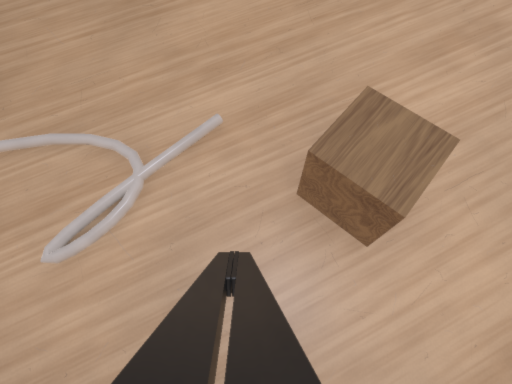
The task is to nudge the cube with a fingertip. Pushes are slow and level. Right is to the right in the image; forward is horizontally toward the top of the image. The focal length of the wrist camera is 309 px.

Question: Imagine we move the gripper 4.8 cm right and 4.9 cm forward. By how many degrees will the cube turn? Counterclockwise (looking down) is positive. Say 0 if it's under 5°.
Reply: -21
